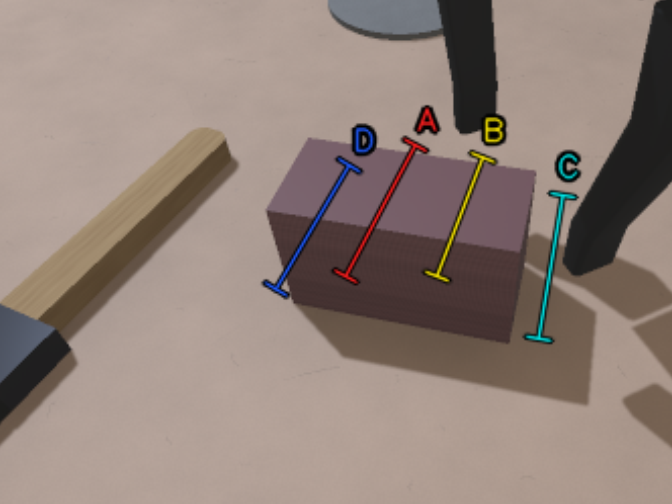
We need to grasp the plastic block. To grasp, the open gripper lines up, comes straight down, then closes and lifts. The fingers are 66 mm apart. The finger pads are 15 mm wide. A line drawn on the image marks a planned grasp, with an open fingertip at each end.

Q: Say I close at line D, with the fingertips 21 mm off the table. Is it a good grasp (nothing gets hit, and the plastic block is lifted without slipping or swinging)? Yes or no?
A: Yes
